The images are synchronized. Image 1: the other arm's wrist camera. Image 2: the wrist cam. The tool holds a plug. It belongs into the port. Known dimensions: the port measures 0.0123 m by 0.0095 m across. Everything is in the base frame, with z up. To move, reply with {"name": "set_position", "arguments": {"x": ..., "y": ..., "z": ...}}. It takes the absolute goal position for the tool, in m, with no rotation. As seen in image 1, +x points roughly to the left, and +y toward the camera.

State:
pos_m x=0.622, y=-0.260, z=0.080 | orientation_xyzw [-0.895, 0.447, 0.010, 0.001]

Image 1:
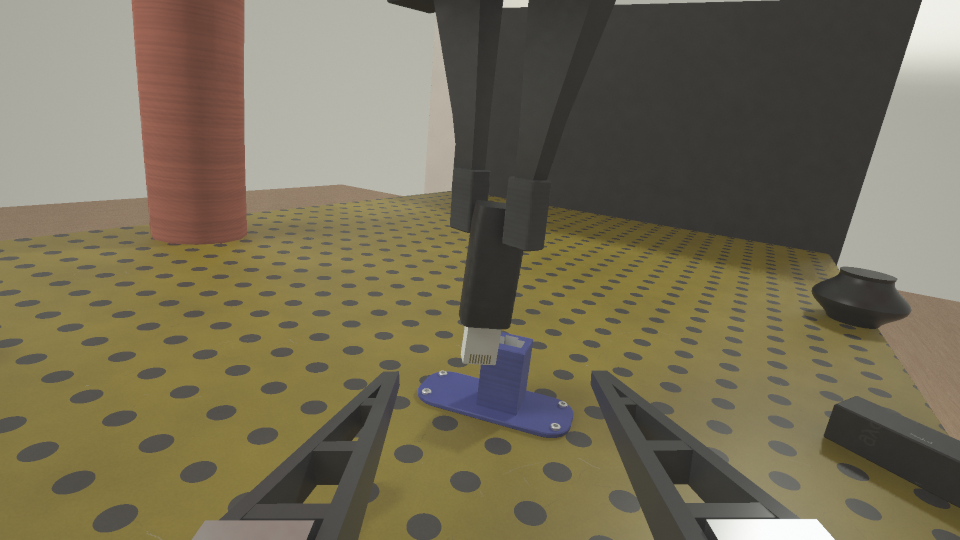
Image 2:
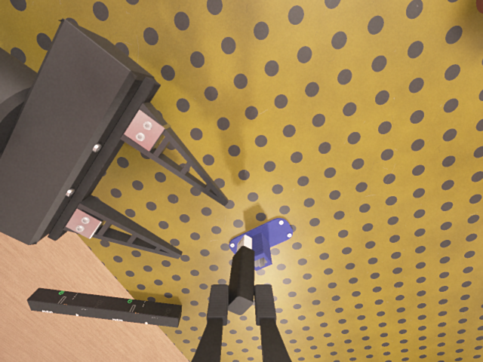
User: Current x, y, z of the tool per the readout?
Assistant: x=0.622, y=-0.260, z=0.080

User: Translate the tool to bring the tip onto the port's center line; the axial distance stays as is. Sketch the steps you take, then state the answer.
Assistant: Now at x=0.622, y=-0.260, z=0.080
Move by x=-0.015, y=-0.029, z=0.000
x: 0.622 - 0.015 = 0.607
y: -0.260 - 0.029 = -0.289
z: 0.080 + 0.000 = 0.080
Answer: {"name": "set_position", "arguments": {"x": 0.607, "y": -0.289, "z": 0.080}}
